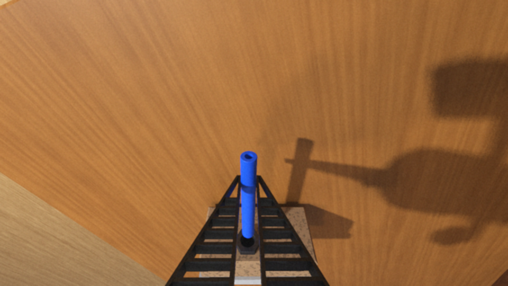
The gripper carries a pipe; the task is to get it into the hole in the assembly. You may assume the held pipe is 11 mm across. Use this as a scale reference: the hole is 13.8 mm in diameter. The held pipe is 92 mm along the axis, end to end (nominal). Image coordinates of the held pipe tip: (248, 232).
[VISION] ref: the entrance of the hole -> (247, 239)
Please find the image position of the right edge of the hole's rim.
(254, 239)
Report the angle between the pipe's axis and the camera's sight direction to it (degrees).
29 degrees
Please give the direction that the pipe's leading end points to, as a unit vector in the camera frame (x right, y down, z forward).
[-0.02, 0.78, 0.62]
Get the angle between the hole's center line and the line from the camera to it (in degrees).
27 degrees
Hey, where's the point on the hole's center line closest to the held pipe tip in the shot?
(247, 230)
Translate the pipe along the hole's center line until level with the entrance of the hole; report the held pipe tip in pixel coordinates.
(248, 241)
